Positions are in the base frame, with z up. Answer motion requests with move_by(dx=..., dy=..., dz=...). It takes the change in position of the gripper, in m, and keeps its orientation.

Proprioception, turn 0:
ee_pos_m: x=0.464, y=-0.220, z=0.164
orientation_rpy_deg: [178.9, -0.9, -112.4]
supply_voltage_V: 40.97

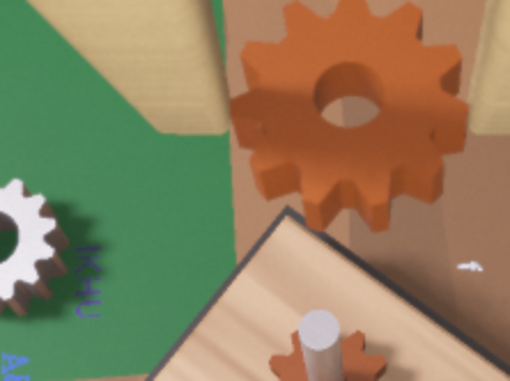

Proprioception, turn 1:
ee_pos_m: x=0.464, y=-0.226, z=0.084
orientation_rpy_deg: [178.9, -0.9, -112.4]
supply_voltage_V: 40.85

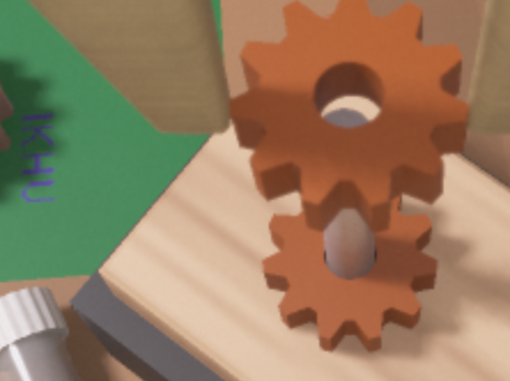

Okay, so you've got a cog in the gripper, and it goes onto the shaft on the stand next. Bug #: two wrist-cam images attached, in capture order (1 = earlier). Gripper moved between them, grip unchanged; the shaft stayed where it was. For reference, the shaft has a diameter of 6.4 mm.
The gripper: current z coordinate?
0.084 m
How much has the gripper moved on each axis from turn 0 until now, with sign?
x=0.000, y=-0.006, z=-0.080
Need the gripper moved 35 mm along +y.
move_by(dx=0.000, dy=0.035, dz=0.000)
